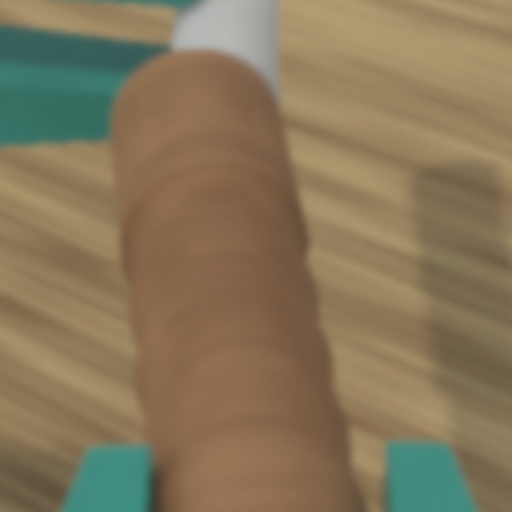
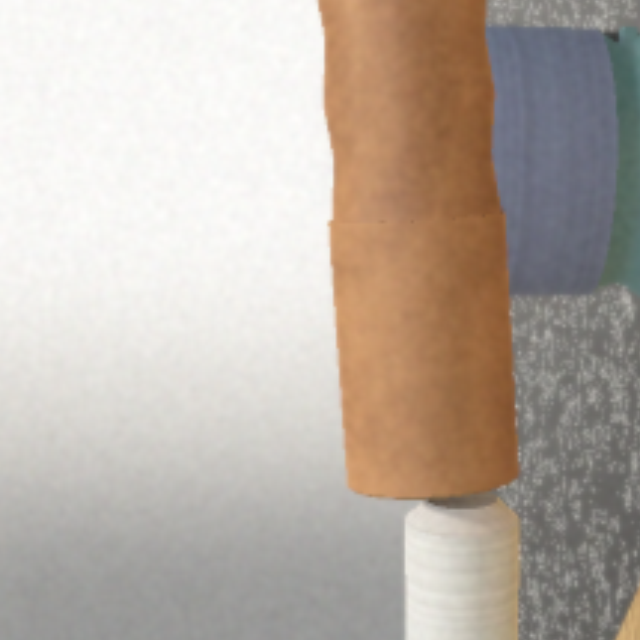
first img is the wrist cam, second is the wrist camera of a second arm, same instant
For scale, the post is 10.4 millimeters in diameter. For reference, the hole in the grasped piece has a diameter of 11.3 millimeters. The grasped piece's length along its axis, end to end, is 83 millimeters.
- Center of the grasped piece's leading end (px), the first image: x=195, y=124
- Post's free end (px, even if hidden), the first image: x=223, y=135
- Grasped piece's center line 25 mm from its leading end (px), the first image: x=216, y=256
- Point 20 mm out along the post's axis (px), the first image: x=220, y=251
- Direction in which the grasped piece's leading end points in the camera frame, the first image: [-0.12, -0.44, 0.89]
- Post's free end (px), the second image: x=462, y=498
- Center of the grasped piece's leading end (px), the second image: x=433, y=481
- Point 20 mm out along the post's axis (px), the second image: x=462, y=281
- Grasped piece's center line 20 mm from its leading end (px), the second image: x=419, y=257
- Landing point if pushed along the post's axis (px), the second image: x=433, y=506
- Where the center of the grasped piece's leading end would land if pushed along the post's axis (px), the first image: x=196, y=111
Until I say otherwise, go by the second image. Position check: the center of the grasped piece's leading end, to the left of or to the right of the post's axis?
Left
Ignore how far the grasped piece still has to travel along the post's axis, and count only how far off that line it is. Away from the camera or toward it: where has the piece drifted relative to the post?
Toward it
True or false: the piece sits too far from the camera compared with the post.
False
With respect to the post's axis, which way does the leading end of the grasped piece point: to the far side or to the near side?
Near side
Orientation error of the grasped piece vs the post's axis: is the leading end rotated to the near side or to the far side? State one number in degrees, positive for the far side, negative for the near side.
-5
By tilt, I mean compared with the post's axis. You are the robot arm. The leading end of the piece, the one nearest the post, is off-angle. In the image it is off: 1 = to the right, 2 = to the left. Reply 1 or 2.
1
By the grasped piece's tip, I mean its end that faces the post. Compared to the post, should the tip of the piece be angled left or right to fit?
Left.
